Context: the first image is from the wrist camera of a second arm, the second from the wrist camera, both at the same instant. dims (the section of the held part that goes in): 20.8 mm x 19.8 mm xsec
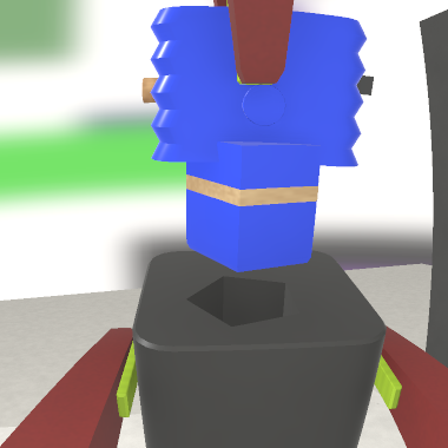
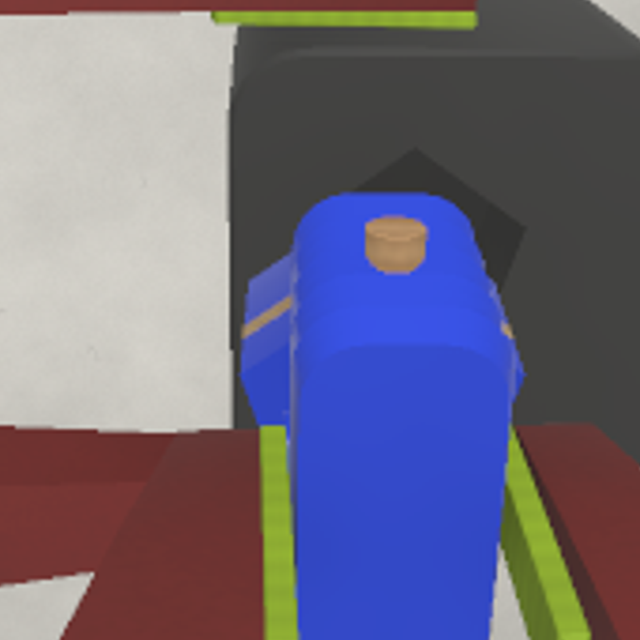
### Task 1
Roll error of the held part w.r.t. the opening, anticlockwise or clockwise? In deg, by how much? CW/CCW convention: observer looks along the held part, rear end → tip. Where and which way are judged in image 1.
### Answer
0°
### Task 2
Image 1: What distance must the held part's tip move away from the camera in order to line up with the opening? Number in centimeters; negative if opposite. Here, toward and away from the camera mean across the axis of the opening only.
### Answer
0.47
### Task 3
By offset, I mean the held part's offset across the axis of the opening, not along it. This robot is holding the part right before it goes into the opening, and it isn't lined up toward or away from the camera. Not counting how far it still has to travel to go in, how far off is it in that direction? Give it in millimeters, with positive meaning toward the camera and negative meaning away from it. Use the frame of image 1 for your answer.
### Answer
+4.7 mm
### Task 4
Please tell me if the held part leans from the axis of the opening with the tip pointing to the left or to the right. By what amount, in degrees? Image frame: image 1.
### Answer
left, 1°
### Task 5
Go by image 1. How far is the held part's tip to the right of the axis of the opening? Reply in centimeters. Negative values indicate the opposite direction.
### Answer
0.07
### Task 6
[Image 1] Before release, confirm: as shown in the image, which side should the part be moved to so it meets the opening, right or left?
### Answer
Left
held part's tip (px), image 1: (250, 248)
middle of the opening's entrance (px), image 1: (245, 298)
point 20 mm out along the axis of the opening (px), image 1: (248, 195)
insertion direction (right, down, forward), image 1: [0.01, 0.91, 0.41]
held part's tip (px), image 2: (370, 313)
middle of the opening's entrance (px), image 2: (411, 263)
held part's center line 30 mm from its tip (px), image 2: (389, 495)
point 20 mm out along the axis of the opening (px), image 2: (436, 351)
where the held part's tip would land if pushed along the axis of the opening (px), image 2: (361, 265)
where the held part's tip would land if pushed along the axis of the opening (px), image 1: (248, 309)
